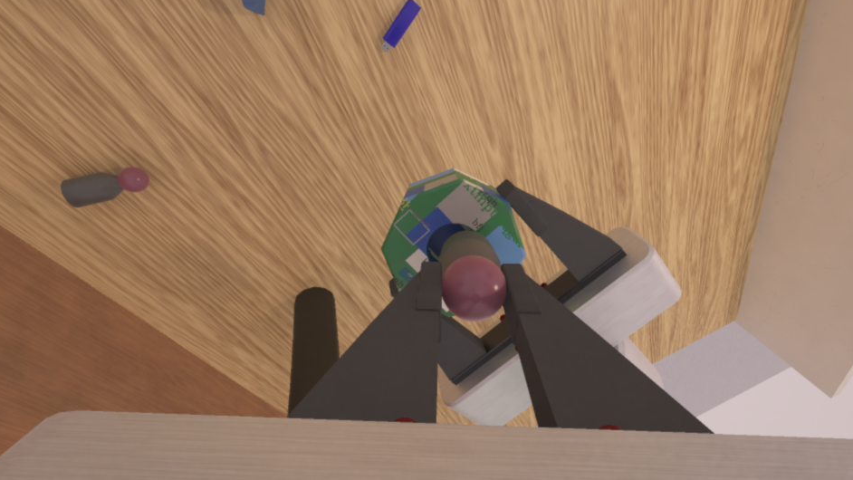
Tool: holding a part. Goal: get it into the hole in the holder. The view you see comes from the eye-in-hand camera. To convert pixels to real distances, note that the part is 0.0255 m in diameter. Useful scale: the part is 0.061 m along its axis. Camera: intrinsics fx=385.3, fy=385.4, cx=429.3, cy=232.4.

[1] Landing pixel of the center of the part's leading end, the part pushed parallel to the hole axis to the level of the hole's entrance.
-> (466, 255)
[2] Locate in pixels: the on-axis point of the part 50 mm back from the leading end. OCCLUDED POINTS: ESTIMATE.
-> (473, 288)
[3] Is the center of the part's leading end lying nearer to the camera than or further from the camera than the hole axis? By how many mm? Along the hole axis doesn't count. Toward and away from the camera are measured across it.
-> Further, 3.3 mm
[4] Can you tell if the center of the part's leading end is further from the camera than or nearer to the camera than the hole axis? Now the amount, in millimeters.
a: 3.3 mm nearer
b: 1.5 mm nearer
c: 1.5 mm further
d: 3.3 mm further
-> d
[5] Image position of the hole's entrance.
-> (454, 250)
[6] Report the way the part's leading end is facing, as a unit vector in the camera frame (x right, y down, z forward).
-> [0.05, -0.16, 0.99]
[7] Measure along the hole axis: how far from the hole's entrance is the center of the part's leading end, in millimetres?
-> 2.5 mm
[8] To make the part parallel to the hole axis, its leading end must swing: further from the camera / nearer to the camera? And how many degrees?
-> Nearer, 7°
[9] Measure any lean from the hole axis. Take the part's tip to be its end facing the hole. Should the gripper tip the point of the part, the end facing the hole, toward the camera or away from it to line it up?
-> Toward the camera
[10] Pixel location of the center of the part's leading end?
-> (467, 256)
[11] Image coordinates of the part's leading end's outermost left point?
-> (441, 261)
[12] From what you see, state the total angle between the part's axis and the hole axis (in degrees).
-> 7°
